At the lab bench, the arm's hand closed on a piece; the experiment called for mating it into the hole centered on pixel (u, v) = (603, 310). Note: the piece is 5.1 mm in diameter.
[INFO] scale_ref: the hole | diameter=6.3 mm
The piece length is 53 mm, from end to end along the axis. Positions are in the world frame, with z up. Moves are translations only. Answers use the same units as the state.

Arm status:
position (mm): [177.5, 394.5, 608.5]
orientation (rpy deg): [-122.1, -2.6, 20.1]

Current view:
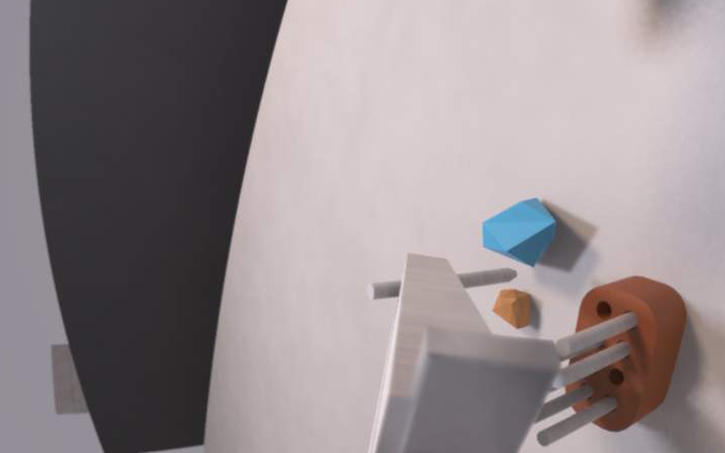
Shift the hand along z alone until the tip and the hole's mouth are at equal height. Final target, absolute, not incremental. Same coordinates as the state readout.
[177.5, 394.5, 594.6]
